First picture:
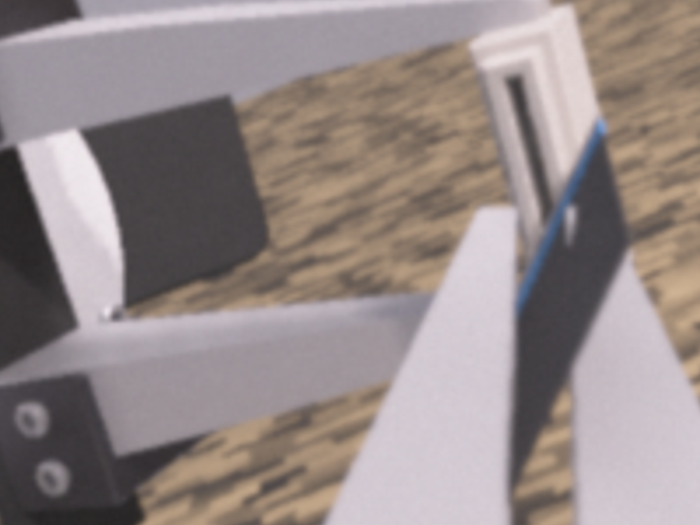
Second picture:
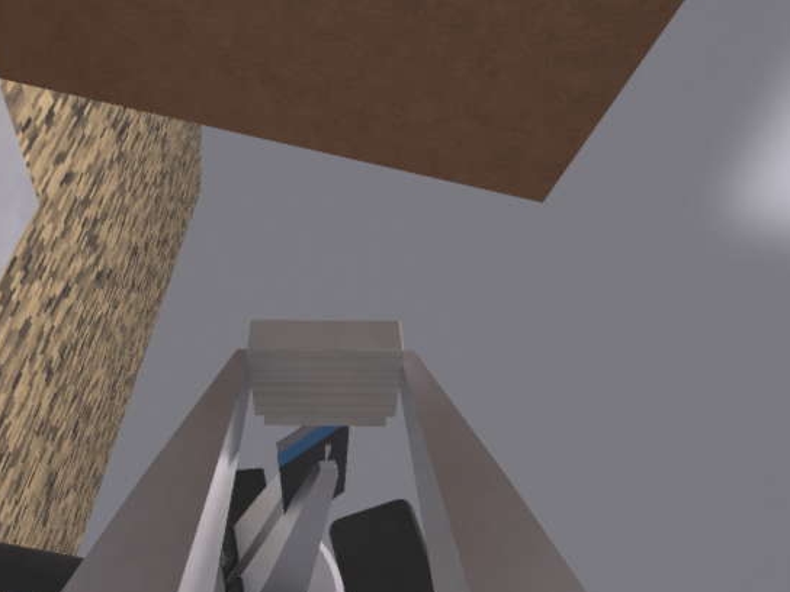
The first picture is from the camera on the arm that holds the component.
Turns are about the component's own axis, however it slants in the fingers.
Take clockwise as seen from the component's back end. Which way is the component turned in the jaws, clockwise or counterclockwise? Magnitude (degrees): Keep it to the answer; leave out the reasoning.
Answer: clockwise, 24°
